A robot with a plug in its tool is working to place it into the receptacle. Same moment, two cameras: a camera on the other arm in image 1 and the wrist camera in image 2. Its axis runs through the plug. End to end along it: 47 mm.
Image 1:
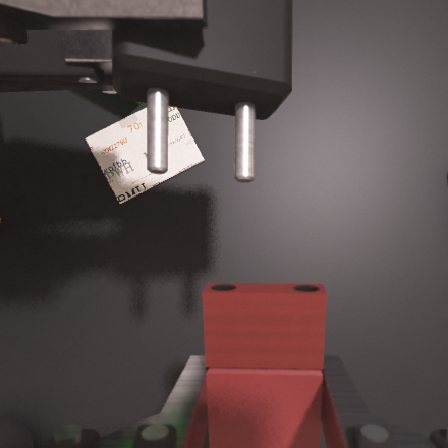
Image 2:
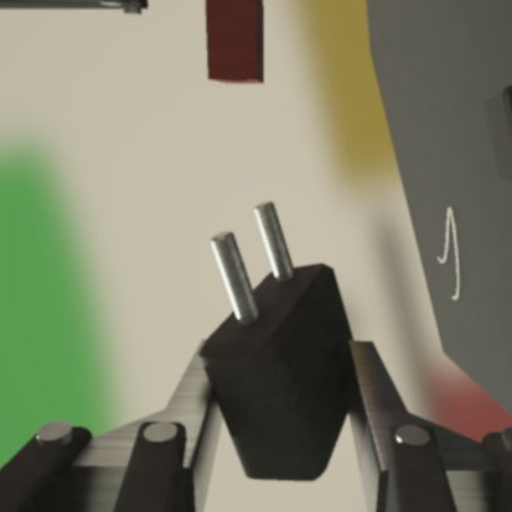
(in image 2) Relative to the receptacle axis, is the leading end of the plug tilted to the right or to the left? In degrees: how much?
Left, 17°

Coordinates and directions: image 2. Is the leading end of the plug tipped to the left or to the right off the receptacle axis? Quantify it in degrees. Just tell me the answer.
Left, 17°

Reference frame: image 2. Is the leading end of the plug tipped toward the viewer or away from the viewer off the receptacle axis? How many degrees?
Away, 2°

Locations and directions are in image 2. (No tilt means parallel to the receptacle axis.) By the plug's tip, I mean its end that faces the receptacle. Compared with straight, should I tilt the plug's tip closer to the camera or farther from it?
Closer to the camera.

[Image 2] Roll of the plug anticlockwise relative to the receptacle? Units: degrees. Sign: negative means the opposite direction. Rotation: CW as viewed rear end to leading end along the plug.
21

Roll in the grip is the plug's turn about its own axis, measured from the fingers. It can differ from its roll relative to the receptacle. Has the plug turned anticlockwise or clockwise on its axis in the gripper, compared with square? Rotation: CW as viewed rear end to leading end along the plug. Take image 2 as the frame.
Anticlockwise

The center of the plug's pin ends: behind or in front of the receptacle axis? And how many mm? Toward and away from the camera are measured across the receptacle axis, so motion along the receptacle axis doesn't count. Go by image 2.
In front, 13.7 mm
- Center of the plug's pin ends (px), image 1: (202, 176)
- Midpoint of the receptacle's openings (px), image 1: (264, 288)
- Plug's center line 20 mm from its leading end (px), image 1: (202, 83)
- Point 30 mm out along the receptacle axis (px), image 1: (264, 149)
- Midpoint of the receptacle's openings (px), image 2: (239, 81)
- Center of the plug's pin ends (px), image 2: (243, 217)
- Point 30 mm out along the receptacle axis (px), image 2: (242, 228)
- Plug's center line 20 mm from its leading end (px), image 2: (274, 311)
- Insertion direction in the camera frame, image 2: [0.01, -0.95, -0.31]
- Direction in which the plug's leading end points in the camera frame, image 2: [-0.29, -0.91, -0.29]
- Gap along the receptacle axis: 24.5 mm
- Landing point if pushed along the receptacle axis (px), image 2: (241, 79)
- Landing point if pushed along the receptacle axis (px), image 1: (206, 285)

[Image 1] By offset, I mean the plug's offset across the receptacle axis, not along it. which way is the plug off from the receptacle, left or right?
left

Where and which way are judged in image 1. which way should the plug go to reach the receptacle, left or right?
right
